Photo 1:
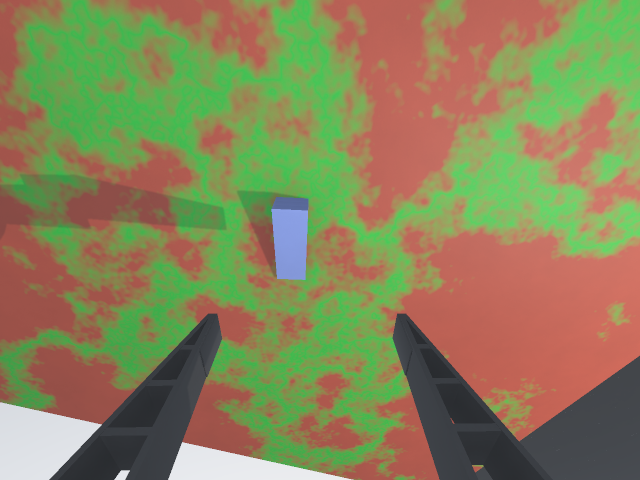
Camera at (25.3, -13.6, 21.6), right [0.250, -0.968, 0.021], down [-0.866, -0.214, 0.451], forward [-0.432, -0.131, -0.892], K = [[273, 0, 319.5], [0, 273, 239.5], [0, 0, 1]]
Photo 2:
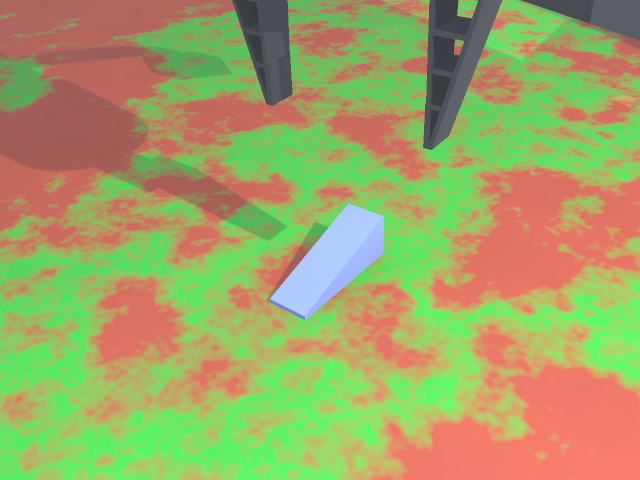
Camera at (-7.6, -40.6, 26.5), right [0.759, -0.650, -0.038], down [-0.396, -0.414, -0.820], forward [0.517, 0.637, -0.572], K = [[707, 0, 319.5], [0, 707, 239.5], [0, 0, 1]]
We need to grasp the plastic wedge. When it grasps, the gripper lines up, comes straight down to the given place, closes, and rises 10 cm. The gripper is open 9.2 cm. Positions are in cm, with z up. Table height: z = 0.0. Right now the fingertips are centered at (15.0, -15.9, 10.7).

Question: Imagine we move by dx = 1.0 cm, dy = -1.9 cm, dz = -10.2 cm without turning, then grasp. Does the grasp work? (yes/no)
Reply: no
